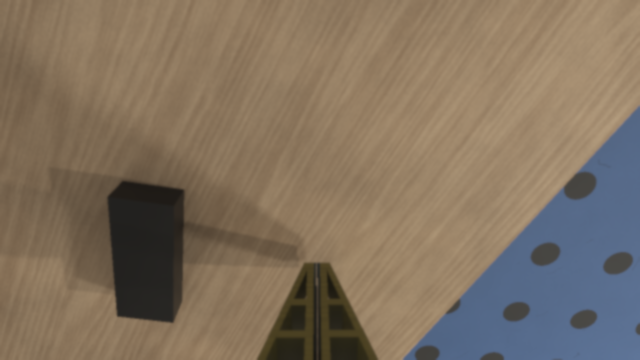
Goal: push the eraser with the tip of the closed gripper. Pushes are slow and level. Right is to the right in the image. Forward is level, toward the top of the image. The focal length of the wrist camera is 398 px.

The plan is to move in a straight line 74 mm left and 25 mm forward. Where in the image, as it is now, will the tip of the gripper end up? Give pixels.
(101, 216)

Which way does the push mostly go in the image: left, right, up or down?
left

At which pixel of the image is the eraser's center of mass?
(149, 255)

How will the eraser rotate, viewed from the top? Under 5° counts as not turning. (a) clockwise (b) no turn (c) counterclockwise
c
